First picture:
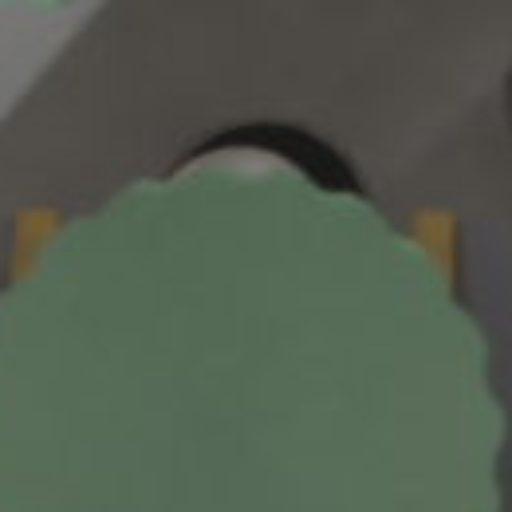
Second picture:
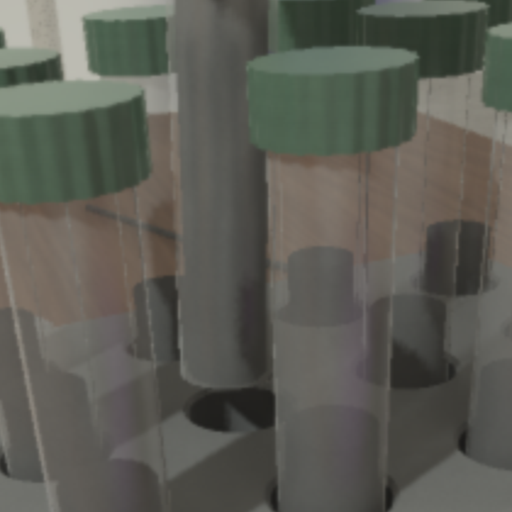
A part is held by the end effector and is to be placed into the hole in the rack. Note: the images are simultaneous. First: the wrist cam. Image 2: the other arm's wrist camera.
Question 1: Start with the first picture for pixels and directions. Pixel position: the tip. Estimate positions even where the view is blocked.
[239, 239]

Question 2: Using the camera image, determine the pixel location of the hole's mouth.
[264, 226]

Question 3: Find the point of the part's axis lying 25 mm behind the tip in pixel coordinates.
[238, 260]

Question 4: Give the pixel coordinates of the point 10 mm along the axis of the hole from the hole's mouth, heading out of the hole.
[260, 240]

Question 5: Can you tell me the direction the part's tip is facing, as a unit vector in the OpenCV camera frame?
[-0.07, 0.06, 1.00]

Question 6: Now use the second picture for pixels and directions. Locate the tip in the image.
[227, 377]

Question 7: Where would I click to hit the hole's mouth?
[240, 405]

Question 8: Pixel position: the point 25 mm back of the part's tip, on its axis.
[225, 246]

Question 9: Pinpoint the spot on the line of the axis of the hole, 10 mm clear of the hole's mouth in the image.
[237, 359]

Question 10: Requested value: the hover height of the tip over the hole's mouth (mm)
7

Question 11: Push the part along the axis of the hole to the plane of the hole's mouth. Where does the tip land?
[229, 407]

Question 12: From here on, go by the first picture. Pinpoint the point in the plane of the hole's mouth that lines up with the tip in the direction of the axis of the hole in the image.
[242, 230]

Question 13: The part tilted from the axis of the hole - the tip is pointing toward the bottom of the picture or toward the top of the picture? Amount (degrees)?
4° down

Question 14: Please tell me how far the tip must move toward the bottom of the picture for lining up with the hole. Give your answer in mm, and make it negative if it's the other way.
0

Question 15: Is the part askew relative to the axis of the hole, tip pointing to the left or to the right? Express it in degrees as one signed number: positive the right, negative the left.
-3

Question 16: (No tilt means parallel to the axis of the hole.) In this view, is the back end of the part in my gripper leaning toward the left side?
No

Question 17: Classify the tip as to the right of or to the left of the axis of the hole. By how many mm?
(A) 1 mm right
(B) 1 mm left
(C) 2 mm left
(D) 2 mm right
C

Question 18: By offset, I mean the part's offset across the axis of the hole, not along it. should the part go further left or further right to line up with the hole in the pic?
further right

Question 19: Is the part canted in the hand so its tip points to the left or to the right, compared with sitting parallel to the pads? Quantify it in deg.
3° left

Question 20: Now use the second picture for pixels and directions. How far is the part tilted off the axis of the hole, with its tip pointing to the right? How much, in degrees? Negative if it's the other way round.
-3

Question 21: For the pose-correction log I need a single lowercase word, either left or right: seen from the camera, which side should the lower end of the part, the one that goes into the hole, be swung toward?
right
